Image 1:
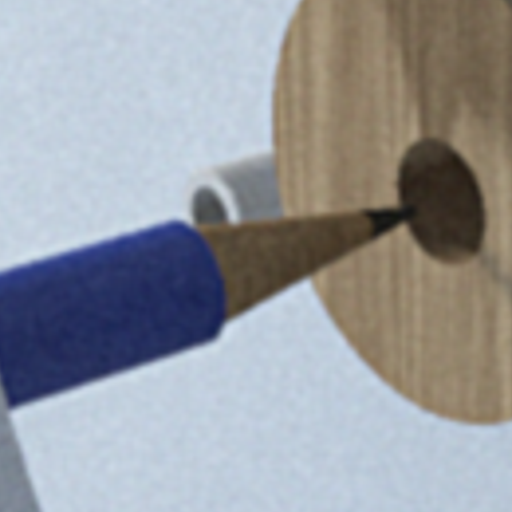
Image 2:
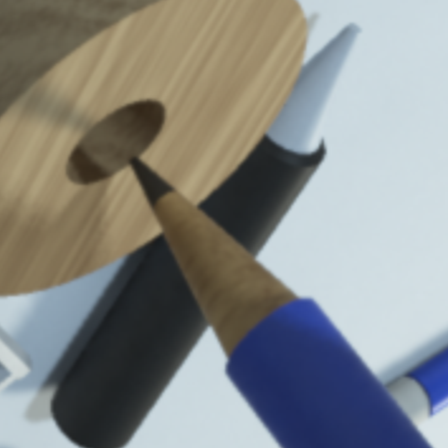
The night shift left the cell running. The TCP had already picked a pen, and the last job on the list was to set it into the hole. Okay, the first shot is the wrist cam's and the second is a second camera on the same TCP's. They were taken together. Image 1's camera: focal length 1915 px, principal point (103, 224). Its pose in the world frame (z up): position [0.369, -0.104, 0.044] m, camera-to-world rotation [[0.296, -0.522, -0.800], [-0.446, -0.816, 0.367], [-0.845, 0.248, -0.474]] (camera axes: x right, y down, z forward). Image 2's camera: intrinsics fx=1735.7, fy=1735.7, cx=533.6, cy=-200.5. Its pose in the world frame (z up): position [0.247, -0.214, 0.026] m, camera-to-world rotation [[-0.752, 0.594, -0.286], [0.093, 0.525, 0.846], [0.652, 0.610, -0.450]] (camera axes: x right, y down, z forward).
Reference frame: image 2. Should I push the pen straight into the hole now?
Yes. It's lined up and straight, so guide it straight in.
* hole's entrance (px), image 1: (440, 202)
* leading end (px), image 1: (414, 210)
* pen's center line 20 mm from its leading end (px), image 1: (220, 272)
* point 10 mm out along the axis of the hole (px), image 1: (347, 232)
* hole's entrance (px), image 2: (116, 142)
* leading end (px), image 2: (133, 160)
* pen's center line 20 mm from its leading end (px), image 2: (252, 313)
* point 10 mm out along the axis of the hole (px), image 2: (173, 215)
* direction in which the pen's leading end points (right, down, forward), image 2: [-0.65, -0.61, 0.45]
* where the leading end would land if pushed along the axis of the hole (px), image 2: (118, 141)
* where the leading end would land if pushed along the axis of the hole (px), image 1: (438, 203)
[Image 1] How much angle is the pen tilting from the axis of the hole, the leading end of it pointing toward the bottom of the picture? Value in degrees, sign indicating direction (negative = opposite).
0
